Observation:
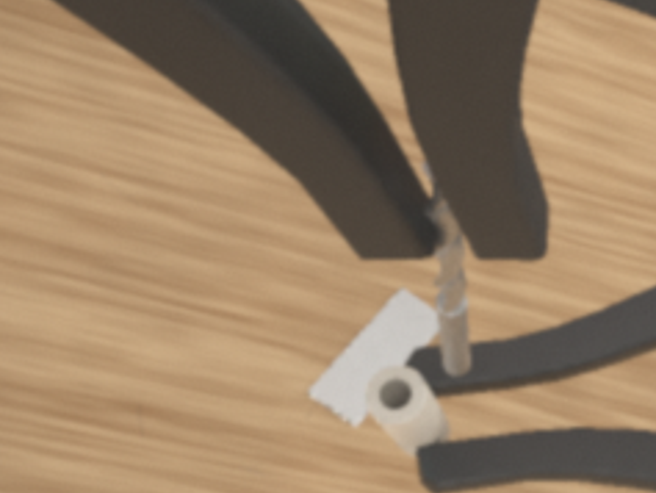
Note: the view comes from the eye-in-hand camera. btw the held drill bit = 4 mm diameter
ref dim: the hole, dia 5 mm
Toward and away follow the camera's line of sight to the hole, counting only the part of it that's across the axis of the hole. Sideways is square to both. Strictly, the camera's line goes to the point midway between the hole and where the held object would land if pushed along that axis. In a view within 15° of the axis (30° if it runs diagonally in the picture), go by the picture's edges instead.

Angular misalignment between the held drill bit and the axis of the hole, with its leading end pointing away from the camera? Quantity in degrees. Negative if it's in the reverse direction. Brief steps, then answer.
Leading end at (457, 364)
50 mm back along its center line: (444, 229)
If it were straight, that would be at (386, 219)
The difference has a component of 34.3 px toward the camera
At about 8.64 px/mm, that's 34.3 / 8.64 = 4.0 mm
Its rear end leans asin(4.0 / 50) = 5° that way, so its leading end points away from the camera
Answer: 5
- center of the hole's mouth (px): (395, 394)
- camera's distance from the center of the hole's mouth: 15.7 cm
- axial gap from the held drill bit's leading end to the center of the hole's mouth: 0.3 mm
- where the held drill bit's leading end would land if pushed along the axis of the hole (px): (457, 364)
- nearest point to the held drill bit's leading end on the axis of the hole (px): (395, 393)
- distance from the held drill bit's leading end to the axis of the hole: 10.2 mm
